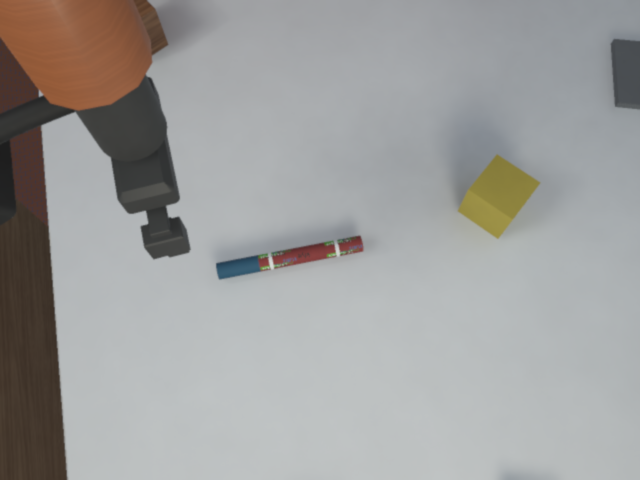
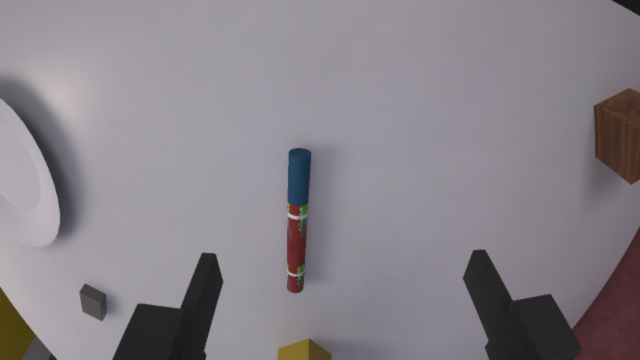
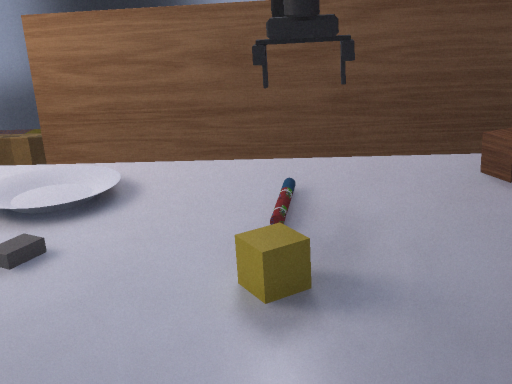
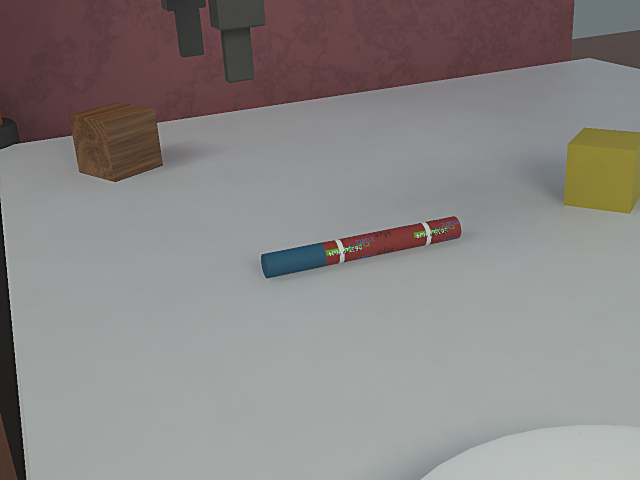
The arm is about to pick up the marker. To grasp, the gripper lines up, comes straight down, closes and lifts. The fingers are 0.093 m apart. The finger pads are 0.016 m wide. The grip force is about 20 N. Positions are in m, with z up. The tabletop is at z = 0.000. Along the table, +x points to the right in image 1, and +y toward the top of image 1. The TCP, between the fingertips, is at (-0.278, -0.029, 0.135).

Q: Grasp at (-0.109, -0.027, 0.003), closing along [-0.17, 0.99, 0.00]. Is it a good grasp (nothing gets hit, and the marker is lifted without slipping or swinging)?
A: No.
